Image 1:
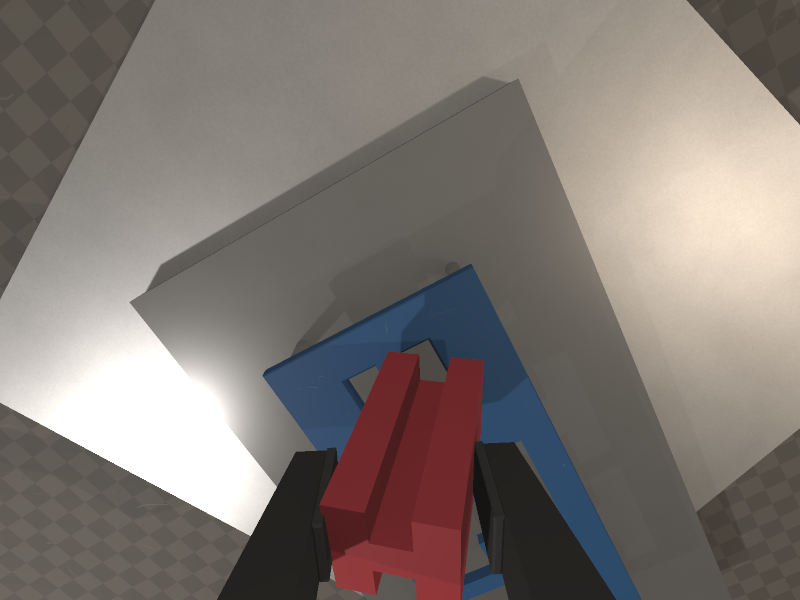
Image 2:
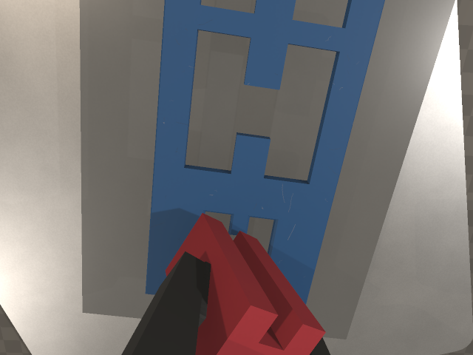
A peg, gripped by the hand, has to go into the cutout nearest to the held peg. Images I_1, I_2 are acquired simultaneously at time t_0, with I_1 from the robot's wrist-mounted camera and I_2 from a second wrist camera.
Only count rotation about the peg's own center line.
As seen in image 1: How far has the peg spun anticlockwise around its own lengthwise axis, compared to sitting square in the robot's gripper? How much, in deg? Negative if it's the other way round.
1
